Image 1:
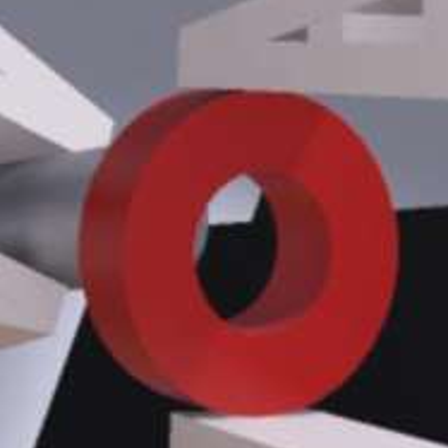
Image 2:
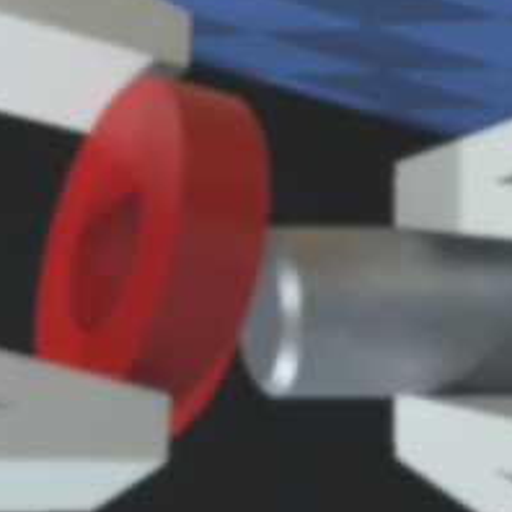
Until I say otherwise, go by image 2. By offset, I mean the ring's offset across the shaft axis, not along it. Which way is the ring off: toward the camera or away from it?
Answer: Away from the camera, 1 mm.
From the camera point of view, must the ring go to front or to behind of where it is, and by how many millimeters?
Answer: To front, 1 mm
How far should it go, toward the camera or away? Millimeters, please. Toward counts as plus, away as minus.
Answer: +1 mm
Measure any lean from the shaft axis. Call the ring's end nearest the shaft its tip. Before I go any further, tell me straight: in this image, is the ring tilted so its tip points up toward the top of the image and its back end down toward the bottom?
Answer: No
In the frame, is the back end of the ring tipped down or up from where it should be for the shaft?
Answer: up
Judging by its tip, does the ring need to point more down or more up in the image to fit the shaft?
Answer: up
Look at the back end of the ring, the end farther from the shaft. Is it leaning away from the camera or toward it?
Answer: Toward it
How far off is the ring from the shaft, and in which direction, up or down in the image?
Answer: 3 mm up
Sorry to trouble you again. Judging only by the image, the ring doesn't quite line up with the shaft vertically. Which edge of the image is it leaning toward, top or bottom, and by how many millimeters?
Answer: Top, 3 mm
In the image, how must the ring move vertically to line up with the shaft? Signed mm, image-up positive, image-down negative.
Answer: -3 mm
